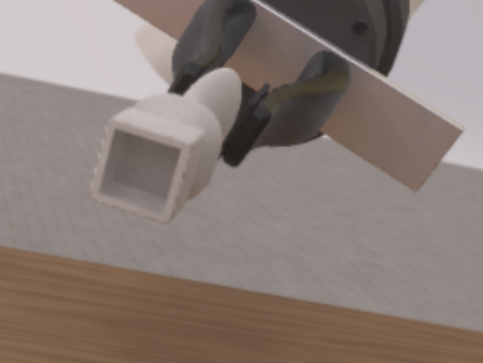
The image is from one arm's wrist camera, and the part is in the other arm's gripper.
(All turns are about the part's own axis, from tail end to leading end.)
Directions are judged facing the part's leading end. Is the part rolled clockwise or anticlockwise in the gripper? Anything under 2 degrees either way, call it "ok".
Anticlockwise
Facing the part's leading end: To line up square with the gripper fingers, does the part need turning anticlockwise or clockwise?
Clockwise
